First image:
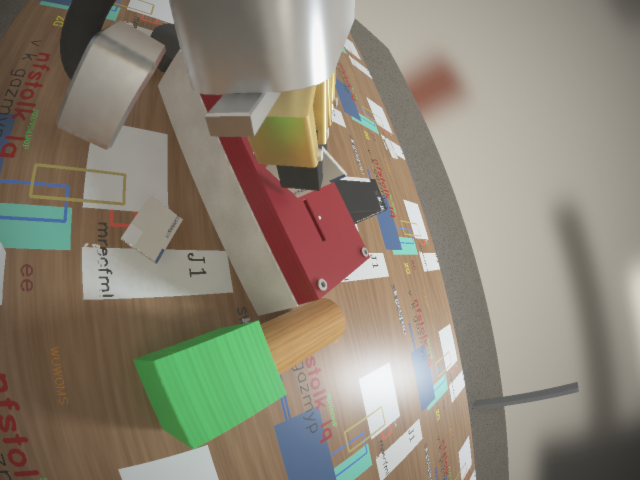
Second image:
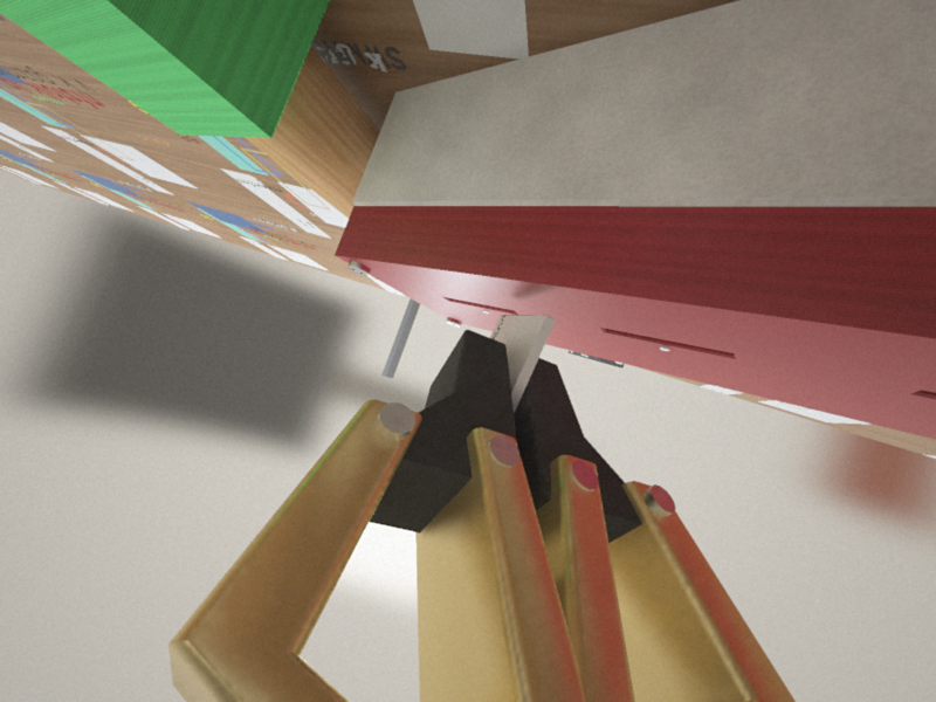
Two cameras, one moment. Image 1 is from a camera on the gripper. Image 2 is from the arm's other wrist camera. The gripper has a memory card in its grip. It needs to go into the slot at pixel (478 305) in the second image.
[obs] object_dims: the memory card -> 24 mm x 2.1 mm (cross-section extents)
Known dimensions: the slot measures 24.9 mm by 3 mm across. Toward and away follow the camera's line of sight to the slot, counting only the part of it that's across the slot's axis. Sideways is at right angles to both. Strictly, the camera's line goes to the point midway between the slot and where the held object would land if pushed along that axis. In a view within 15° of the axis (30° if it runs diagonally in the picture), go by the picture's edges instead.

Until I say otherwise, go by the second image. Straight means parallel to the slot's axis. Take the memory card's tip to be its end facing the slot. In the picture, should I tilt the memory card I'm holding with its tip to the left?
Yes
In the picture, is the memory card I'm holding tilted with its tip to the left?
No
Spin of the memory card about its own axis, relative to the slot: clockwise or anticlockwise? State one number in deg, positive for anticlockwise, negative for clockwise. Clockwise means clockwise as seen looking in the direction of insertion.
37.4
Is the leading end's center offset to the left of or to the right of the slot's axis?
right
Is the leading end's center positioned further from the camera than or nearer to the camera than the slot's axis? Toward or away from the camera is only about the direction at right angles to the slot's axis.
nearer
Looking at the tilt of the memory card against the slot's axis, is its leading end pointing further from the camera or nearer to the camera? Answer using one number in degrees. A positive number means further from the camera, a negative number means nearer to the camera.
-2.9
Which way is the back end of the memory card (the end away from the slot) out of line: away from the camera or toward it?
Away from the camera
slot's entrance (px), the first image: [314, 219]
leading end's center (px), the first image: [282, 181]
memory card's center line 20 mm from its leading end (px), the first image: [311, 167]
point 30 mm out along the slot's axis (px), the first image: [357, 198]
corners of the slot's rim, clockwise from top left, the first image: [303, 200], [306, 199], [325, 239], [323, 241]
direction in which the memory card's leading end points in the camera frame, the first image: [-0.74, 0.23, 0.64]
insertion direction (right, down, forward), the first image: [-0.70, 0.32, 0.64]
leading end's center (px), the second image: [524, 316]
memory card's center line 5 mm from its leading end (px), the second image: [514, 337]
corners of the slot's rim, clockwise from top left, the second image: [443, 297], [513, 310], [518, 314], [449, 300]
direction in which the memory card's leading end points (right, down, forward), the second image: [0.41, -0.91, 0.02]
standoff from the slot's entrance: 4 mm
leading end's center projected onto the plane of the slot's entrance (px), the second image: [530, 297]
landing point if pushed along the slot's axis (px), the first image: [277, 185]
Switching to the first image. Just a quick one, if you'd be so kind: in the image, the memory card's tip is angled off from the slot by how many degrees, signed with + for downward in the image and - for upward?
-5.7°
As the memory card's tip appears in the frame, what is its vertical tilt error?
Tip tilted up
